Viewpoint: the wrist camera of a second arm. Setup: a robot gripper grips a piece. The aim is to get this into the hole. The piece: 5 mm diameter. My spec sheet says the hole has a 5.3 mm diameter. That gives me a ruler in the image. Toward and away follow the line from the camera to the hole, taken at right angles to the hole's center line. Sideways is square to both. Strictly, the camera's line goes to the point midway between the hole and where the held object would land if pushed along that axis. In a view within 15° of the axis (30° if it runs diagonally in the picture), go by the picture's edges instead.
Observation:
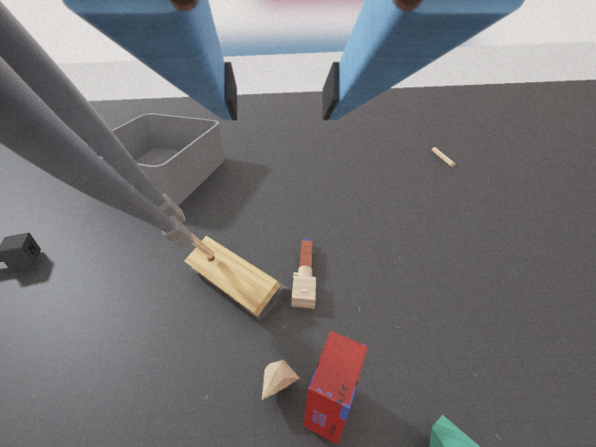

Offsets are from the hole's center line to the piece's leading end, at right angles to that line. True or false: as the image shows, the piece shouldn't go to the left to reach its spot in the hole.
False

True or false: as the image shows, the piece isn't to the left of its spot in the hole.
True

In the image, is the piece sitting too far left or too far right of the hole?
Right

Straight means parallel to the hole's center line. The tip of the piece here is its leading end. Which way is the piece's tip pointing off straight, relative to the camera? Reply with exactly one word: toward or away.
toward

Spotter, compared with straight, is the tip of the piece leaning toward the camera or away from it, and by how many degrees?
Toward the camera, 12.0°

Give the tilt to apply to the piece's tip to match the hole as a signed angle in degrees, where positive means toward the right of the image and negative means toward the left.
-6.5°

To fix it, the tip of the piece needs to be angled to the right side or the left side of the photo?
It needs to be angled to the left side.

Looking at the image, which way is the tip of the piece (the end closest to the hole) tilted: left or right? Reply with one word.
right

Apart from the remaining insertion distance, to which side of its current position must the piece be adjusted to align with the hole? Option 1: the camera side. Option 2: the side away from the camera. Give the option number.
2

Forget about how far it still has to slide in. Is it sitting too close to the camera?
Yes
